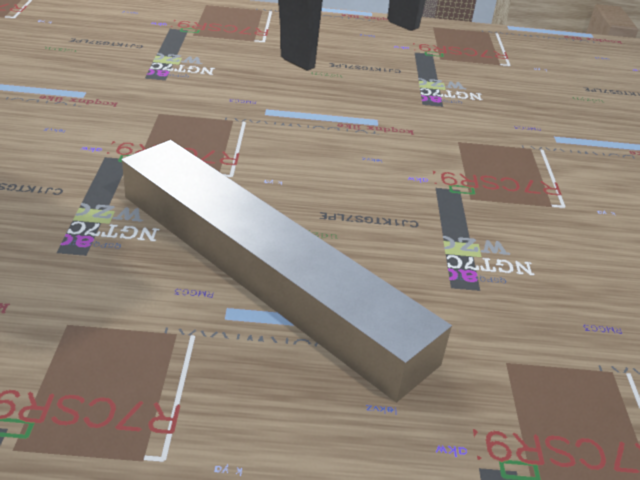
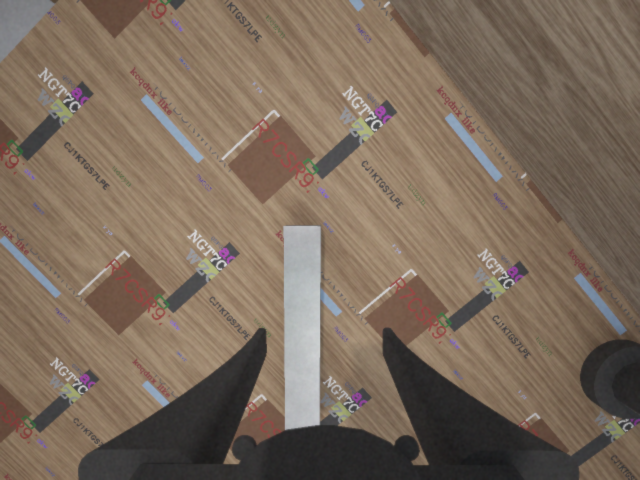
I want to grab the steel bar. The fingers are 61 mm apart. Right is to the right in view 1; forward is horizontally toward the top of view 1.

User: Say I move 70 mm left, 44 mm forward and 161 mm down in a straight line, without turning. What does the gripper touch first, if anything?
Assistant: The steel bar
